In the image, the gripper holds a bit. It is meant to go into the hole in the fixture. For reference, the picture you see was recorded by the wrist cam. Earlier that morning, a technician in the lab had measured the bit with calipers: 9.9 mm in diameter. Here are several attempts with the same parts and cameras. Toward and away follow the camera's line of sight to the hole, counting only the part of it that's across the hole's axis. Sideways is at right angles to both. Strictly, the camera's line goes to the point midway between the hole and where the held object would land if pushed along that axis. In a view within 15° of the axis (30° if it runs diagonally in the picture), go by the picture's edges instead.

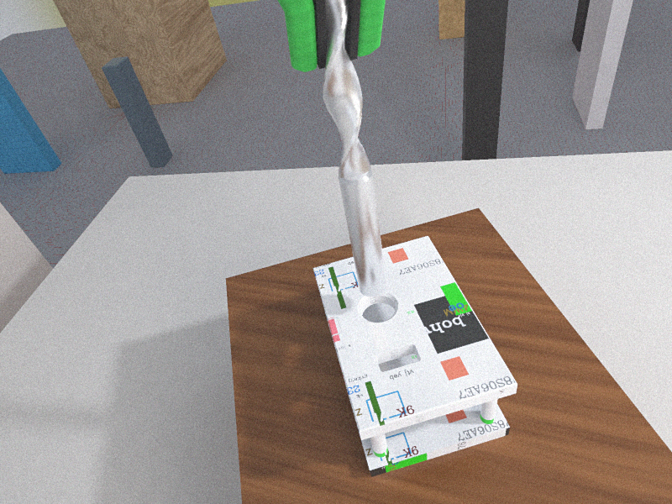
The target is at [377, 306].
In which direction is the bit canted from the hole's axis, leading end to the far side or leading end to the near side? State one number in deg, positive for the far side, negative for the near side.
0

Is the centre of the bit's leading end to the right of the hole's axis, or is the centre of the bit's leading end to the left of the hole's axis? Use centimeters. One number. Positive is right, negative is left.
-0.05
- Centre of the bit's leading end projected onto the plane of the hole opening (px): [375, 304]

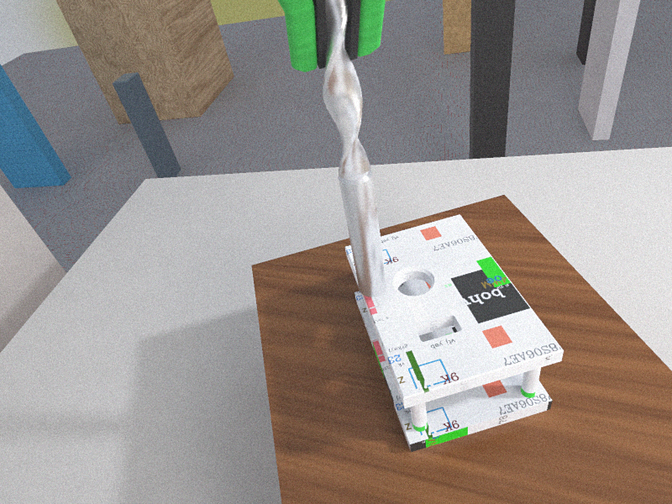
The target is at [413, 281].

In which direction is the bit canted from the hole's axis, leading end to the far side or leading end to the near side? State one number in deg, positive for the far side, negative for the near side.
+2

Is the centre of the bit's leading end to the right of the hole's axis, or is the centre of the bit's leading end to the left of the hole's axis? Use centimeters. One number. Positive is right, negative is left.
-1.48
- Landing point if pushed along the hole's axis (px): [374, 294]

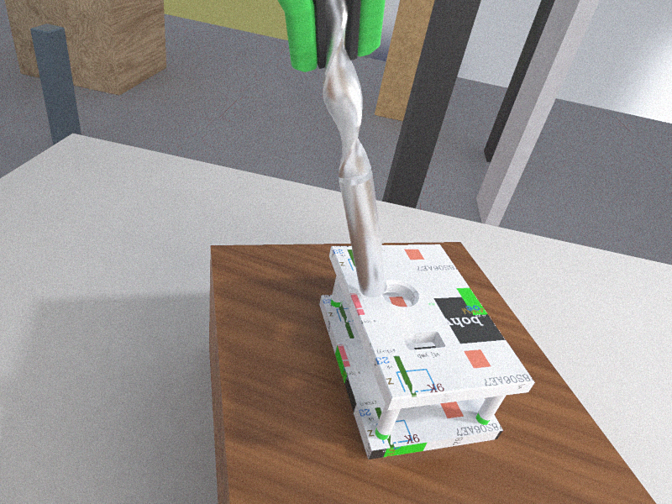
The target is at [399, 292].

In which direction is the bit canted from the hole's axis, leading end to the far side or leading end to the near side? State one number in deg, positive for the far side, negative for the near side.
+11

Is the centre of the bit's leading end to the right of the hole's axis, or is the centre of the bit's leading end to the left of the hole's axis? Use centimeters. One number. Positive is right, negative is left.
-0.93
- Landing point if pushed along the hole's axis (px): [371, 297]

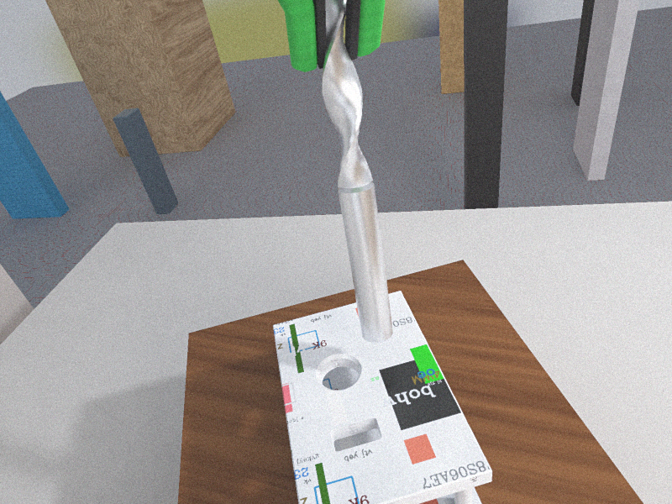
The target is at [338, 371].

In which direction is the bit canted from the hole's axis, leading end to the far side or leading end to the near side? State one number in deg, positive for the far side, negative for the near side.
-12

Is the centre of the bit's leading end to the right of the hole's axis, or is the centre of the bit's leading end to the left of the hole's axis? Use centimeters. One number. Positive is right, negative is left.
+1.46
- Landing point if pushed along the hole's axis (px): [381, 360]

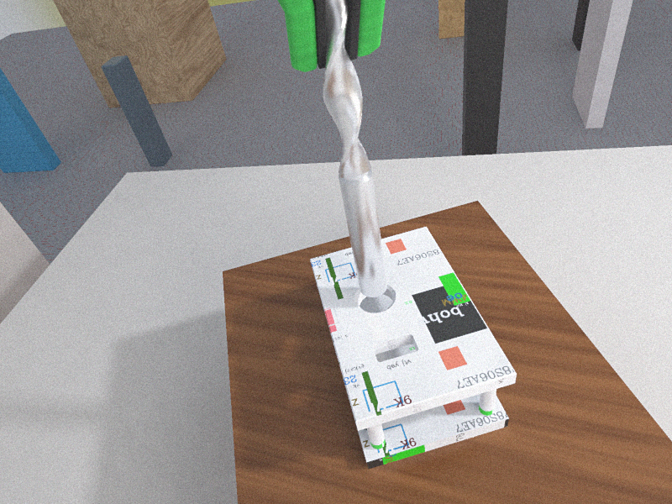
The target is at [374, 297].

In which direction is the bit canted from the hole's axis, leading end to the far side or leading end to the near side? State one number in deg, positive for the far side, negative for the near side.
0

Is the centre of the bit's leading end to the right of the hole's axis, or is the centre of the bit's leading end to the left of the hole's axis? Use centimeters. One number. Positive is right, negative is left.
0.00
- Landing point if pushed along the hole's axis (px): [374, 297]

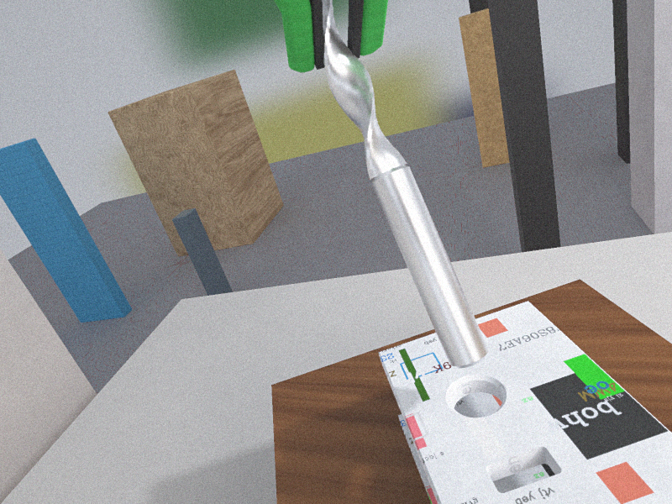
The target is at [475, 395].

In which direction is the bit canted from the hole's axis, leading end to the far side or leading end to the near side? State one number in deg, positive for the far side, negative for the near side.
-22

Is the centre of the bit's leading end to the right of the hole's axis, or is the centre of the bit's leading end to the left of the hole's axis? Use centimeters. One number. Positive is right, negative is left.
+0.06
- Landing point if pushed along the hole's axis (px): [478, 399]

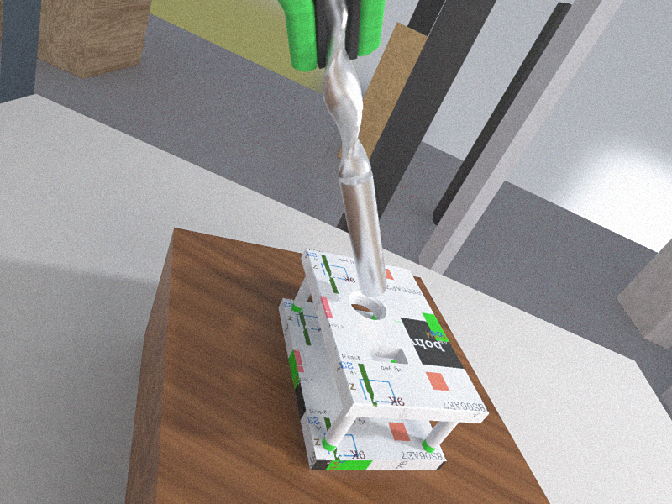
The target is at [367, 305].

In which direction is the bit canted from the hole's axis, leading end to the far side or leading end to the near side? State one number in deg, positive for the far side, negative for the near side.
+23

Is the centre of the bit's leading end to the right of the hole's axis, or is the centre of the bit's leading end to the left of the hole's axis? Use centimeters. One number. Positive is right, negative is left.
-0.12
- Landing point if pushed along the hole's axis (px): [364, 305]

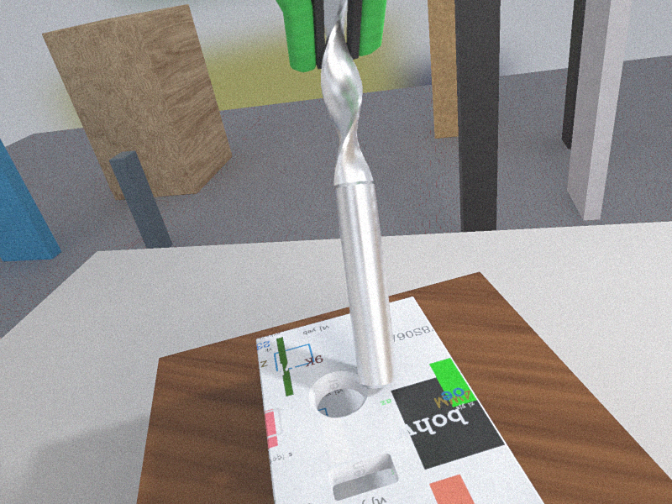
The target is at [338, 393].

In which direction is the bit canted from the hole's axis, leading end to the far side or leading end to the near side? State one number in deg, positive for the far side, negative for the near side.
-29

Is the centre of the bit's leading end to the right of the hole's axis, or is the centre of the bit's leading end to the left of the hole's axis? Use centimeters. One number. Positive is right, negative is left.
+1.05
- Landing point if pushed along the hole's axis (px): [379, 388]
